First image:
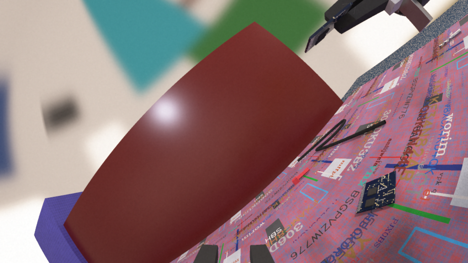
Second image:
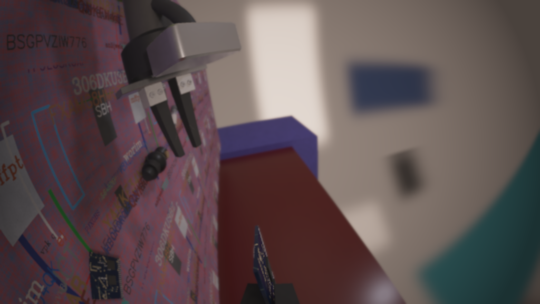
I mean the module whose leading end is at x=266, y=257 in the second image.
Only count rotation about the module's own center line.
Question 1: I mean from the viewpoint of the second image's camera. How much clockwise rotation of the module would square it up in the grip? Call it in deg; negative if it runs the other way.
+14.0
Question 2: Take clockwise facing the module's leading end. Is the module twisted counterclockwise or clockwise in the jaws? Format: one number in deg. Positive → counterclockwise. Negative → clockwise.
-14.0
